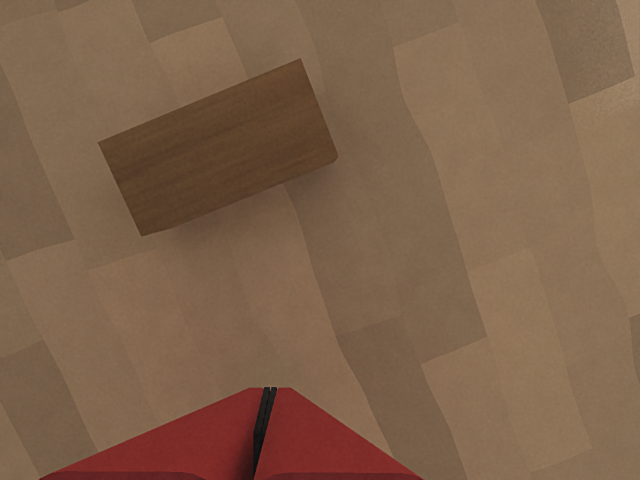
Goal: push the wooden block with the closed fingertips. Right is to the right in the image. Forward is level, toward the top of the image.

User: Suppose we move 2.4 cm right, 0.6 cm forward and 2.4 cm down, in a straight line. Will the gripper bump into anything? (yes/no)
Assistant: yes
